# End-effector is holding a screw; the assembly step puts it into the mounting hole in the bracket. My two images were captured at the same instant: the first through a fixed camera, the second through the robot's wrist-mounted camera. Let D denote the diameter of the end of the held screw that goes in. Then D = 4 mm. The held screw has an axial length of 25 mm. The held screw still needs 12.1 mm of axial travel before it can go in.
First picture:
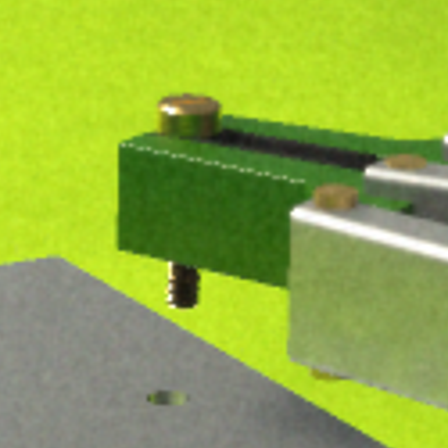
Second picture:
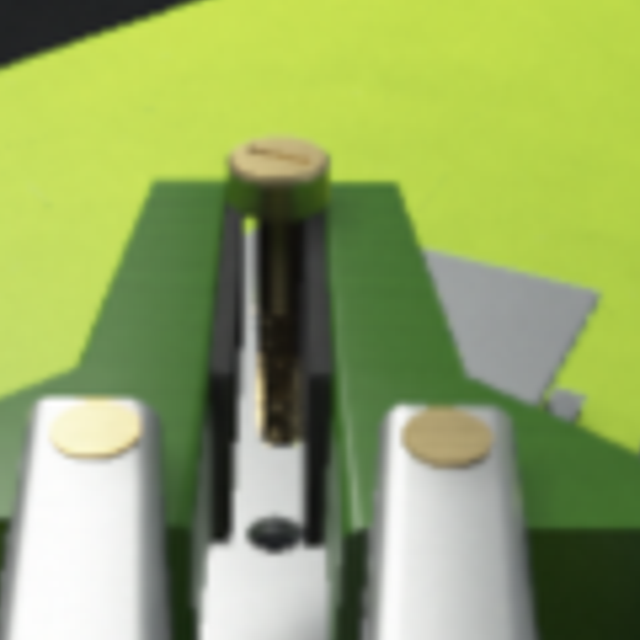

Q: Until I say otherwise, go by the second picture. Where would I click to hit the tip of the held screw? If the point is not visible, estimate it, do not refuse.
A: (281, 434)

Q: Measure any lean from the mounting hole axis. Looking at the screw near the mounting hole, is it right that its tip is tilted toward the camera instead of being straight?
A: No

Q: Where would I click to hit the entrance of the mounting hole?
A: (275, 534)

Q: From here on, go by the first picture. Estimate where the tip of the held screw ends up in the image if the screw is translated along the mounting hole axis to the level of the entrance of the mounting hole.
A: (181, 399)

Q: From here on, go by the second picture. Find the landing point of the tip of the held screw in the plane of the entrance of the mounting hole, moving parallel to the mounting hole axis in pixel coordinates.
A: (279, 546)

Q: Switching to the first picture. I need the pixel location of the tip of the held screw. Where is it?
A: (183, 303)

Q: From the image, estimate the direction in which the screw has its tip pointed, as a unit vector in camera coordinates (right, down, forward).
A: [-0.05, 0.97, 0.24]

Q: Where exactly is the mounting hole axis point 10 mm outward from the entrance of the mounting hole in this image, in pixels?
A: (169, 318)

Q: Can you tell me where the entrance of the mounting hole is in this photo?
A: (168, 398)

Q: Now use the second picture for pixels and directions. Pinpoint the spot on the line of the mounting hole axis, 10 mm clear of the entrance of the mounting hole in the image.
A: (276, 443)

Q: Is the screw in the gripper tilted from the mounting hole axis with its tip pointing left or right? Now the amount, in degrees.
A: 1° right

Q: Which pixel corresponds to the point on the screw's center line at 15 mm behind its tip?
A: (279, 277)

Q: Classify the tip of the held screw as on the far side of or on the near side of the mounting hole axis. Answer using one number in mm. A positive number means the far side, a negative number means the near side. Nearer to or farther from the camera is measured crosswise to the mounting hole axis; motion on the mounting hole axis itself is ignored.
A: -1.6

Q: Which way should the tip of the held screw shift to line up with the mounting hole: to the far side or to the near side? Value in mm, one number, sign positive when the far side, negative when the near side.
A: 1.6
